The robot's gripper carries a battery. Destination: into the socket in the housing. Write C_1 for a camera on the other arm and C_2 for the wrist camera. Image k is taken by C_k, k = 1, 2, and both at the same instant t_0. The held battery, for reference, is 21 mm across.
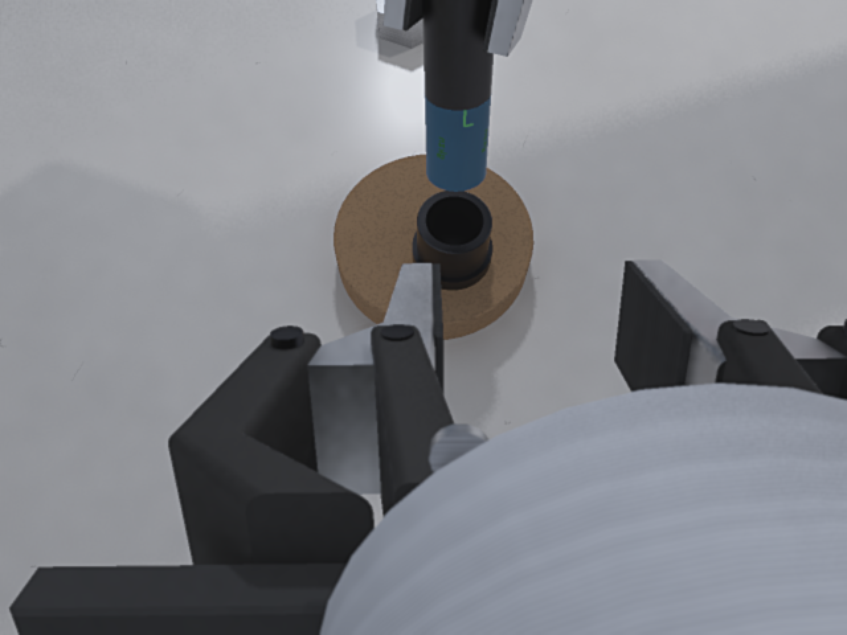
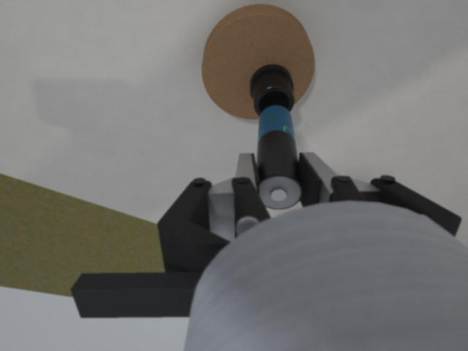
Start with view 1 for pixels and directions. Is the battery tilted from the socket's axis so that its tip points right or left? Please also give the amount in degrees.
Right, 3°

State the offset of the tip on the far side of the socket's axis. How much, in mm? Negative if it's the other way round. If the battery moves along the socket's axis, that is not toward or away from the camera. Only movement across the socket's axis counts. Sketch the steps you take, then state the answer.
View 1: tip at (456, 172), socket at (454, 220)
View 2: tip at (275, 120), socket at (274, 104)
Let g be the gap along the axis, d the offset away from view 1's camera, and s the offset to the right in view 1
s ≈ -0.9 mm
In view 1 it looks 16.6 mm out along the axis: 0.55 g + 0.84 d = 16.6
In view 2 it looks 10.0 mm out along the axis: 0.59 g - 0.8 d - 0.01 s = 10.0
Solving: g = 23.2 mm, d = 4.6 mm
=> 4.6

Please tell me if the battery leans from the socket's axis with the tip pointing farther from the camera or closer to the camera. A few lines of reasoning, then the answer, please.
If it were straight, the battery would be seen about 37° from end-on
It's seen about 51° from end-on
Its tail end leans 51 - 37 = 14° farther from the camera, so its tip points closer to the camera
=> Closer
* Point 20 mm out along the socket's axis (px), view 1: (457, 189)
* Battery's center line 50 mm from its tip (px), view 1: (458, 36)
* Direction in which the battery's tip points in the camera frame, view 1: [0.02, 0.62, 0.78]
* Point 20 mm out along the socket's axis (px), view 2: (277, 122)
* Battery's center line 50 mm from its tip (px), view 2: (277, 166)
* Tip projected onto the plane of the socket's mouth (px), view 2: (271, 99)
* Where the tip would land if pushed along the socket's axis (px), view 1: (453, 210)
